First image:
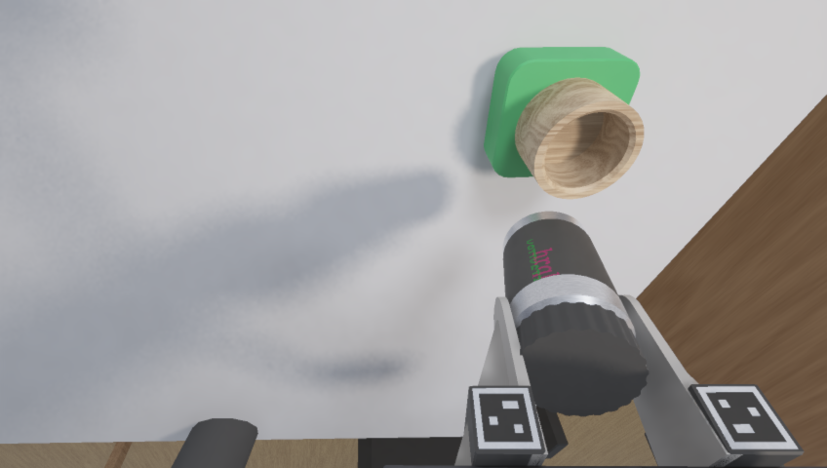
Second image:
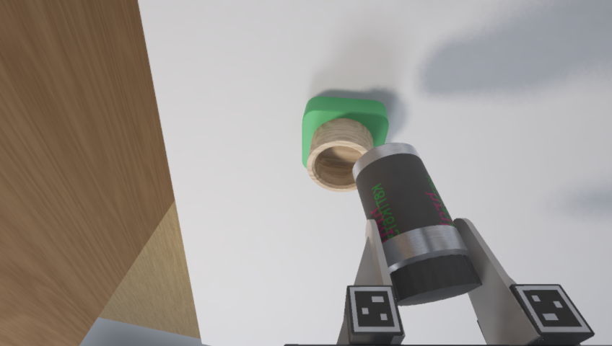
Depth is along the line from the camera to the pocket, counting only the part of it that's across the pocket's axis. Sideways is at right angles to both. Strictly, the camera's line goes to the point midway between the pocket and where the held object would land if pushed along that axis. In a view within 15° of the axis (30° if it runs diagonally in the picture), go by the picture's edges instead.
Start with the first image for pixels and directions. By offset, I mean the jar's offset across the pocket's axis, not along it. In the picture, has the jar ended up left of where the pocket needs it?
Yes
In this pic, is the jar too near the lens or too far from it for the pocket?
Too far
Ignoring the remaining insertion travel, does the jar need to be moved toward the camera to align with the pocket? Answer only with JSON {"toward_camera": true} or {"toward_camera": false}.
{"toward_camera": true}
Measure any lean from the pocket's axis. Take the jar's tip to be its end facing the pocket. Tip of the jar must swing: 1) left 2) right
1
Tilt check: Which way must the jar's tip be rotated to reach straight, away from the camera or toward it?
The tip must be rotated 19° toward the camera.
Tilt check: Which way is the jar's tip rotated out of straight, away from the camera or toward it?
The tip is rotated 19° away from the camera.
